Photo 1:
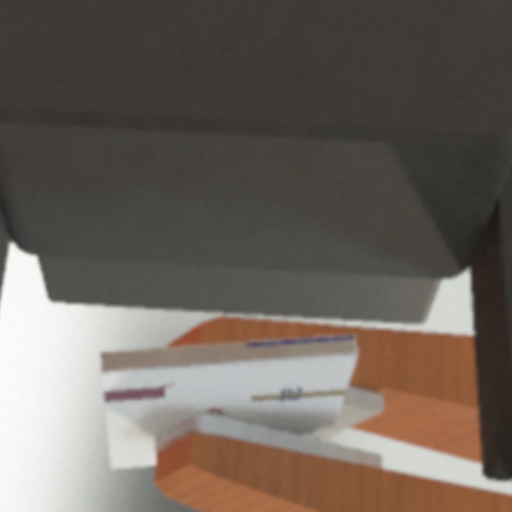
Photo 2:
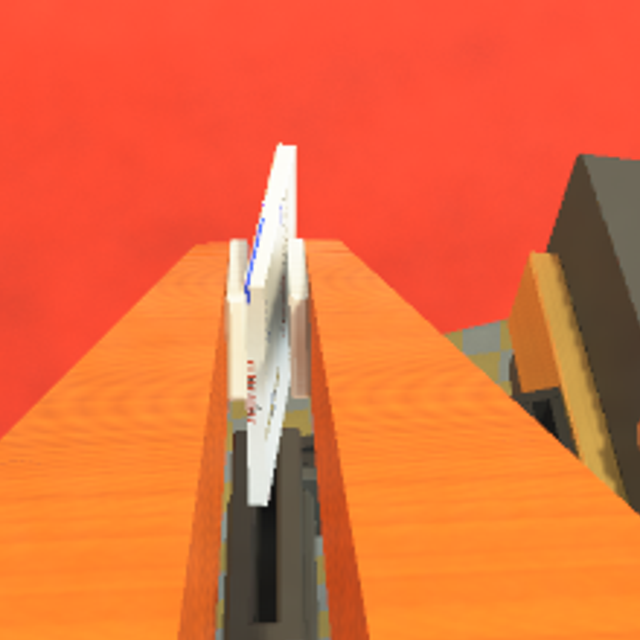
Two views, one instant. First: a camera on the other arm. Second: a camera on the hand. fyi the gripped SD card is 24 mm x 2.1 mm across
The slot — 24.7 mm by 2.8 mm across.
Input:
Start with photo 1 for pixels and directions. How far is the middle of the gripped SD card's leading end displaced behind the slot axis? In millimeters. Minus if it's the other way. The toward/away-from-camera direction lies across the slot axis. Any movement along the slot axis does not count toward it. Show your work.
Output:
Photo 1: leading end at [228, 352], slot at [237, 262]
Photo 2: leading end at [274, 421], slot at [265, 527]
Let g be the gap along the axis, d the offset away from photo 1's camera, and s the offset to the right in photo 1
s ≈ -0.4 mm
In photo 1 it looks 8.4 mm out along the axis: 0.37 g - 0.93 d = 8.4
In photo 2 it looks 11.3 mm out along the axis: 0.61 g + 0.05 d - 0.79 s = 11.3
Solving: g = 18.2 mm, d = -1.8 mm
Answer: -1.8

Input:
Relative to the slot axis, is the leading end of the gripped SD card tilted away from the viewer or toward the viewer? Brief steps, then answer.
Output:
Leading end at [228, 352]
10 mm back along its center line: [225, 387]
If it were straight, that would be at [227, 385]
The difference has a component of 2.9 px toward the viewer
At about 9.8 px/mm, that's 2.9 / 9.8 = 0.3 mm
Its tail end leans asin(0.3 / 10) = 2° that way, so its leading end points away from the viewer
Answer: away

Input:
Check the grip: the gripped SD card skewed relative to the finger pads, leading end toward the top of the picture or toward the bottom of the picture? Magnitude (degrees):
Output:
0 deg

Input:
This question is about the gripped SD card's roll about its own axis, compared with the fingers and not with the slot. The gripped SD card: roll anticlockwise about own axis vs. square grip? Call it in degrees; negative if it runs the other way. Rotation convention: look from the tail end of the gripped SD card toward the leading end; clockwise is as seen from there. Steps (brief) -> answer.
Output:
Across its leading end, its midline runs from [100, 362] to [356, 343]
Square in the fingers, that would run from [101, 342] to [357, 363]
So it's rolled about 9° clockwise
Answer: -9

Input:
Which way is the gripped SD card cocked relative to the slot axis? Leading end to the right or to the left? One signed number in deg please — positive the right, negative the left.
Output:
1

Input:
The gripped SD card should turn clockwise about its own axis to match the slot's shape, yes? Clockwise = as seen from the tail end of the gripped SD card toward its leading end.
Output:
no

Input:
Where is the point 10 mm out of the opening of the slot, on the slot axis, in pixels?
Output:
[235, 304]

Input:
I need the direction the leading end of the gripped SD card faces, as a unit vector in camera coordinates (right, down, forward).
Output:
[-0.01, -0.49, -0.87]

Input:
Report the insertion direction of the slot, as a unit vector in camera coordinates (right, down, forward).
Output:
[-0.03, -0.47, -0.88]

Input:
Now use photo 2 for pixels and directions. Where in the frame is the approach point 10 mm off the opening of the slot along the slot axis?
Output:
[262, 472]

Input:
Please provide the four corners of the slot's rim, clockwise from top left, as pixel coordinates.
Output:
[256, 447], [276, 446], [276, 619], [253, 620]

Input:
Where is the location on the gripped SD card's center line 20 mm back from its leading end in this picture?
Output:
[272, 293]

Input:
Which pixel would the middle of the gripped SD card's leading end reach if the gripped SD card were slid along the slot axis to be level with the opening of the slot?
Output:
[279, 523]

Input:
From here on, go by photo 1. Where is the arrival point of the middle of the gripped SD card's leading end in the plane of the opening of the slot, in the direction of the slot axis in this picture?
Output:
[231, 282]

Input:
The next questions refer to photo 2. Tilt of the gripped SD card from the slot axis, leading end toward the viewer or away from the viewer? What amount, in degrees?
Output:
toward, 1 deg

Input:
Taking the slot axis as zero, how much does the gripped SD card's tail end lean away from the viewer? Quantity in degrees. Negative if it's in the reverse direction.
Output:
1

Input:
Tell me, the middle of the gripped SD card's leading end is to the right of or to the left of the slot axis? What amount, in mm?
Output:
right, 1.8 mm
